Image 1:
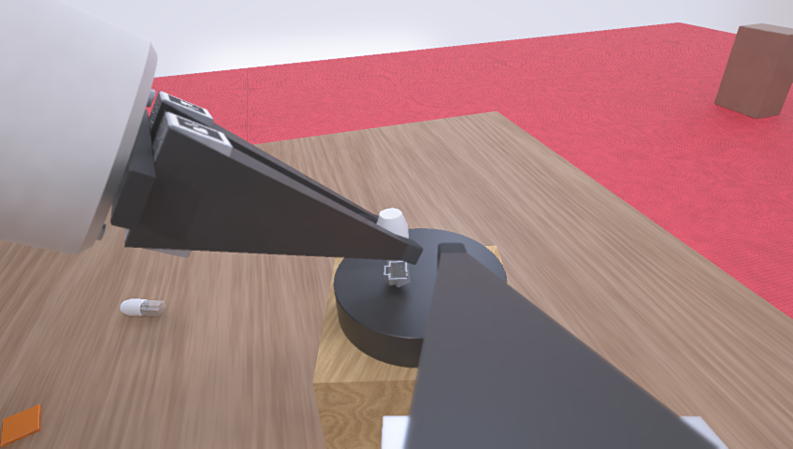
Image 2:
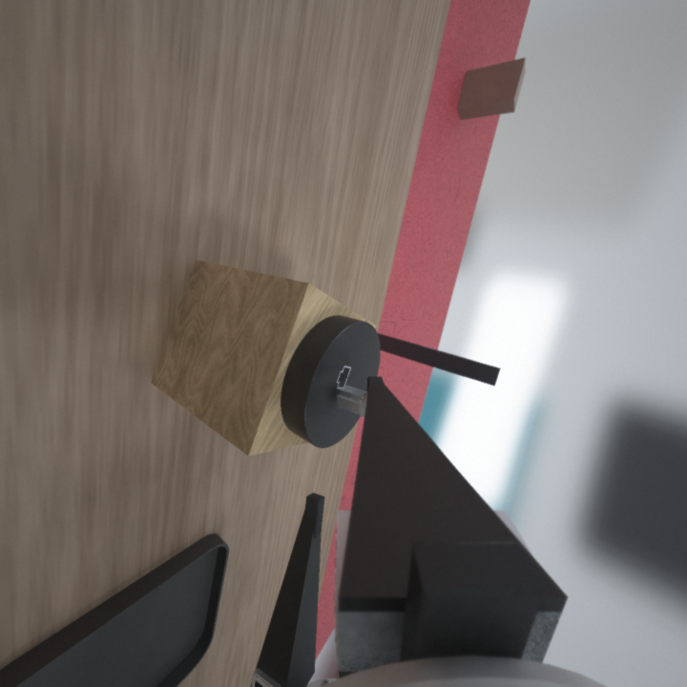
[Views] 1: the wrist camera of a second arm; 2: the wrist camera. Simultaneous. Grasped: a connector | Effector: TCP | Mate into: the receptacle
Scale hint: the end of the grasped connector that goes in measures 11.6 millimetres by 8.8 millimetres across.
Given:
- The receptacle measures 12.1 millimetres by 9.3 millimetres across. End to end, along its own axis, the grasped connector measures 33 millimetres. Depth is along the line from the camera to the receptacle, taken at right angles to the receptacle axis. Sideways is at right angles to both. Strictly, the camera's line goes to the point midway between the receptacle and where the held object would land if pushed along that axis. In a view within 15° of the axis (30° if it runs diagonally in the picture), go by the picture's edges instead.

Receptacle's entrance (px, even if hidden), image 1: (397, 269)
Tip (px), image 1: (398, 279)
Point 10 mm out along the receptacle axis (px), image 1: (396, 252)
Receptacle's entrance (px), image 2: (344, 377)
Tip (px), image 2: (342, 395)
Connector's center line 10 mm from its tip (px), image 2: (356, 401)
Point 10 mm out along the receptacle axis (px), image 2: (358, 383)
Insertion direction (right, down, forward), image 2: [-0.82, -0.26, 0.51]
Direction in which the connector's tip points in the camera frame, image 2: [-0.82, -0.18, 0.55]
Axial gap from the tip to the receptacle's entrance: 2.6 mm
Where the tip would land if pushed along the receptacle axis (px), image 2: (338, 394)
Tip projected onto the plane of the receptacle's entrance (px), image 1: (398, 283)

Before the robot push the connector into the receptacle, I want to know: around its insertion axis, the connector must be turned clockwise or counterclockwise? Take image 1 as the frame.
Clockwise

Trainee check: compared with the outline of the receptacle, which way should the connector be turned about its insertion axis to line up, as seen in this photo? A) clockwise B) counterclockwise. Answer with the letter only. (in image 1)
A

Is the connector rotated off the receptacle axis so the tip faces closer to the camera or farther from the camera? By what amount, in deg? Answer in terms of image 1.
4° closer

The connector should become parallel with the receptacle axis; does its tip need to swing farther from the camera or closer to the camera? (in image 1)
Farther

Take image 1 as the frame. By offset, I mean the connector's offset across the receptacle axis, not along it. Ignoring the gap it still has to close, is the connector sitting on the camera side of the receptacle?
Yes

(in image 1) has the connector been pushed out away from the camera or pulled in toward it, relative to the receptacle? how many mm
pulled in toward the camera, 10.1 mm

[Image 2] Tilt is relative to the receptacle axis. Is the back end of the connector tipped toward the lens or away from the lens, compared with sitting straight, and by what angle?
Toward the lens, 4°

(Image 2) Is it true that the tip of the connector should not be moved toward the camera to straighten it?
No
